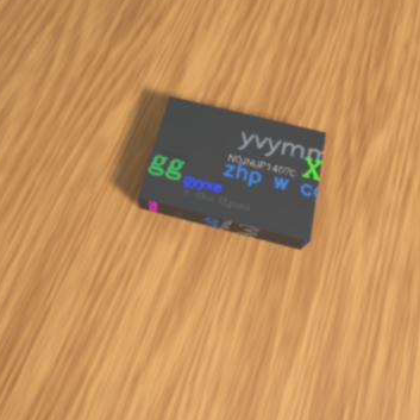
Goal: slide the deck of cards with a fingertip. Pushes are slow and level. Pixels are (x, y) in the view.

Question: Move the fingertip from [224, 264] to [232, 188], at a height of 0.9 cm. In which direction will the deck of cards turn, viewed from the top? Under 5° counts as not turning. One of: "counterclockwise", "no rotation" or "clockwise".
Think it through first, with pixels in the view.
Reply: In the view, it goes mostly up.
The center of mass is at [232, 170].
The push's line passes through the center of mass.
Pushing up, through the center of mass, slides it with almost no turn.
Answer: no rotation
